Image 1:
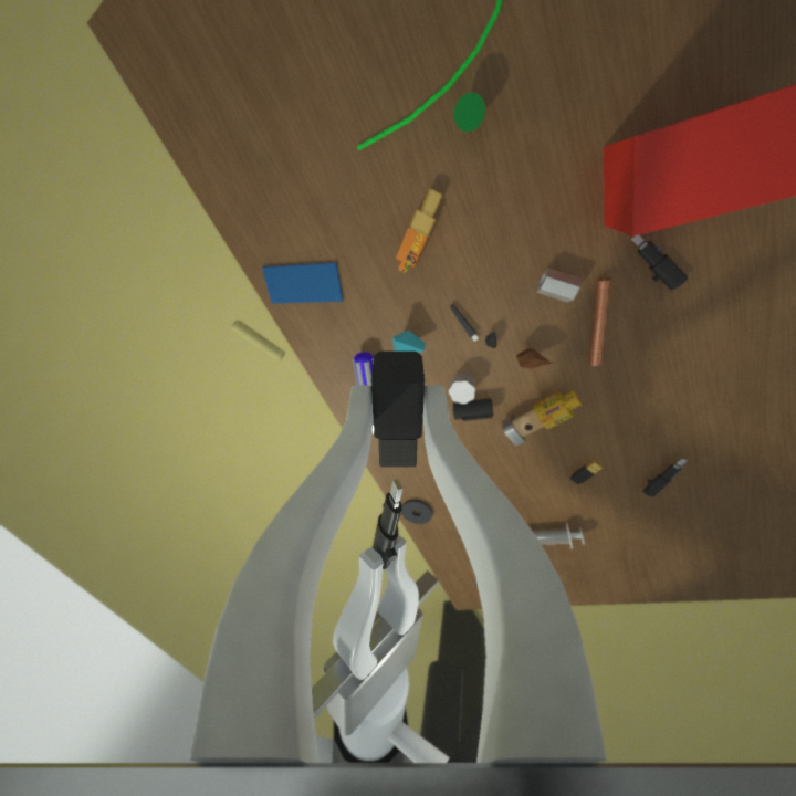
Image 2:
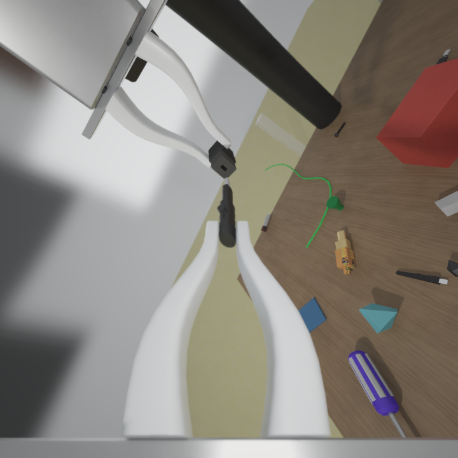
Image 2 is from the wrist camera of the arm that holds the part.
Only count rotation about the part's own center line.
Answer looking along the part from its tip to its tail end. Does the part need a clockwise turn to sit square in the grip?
No
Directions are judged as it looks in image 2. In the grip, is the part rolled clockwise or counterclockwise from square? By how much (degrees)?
Counterclockwise, 22°
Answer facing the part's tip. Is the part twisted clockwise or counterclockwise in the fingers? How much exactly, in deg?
Clockwise, 22°
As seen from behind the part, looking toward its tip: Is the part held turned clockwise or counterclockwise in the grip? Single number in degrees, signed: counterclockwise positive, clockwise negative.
+22
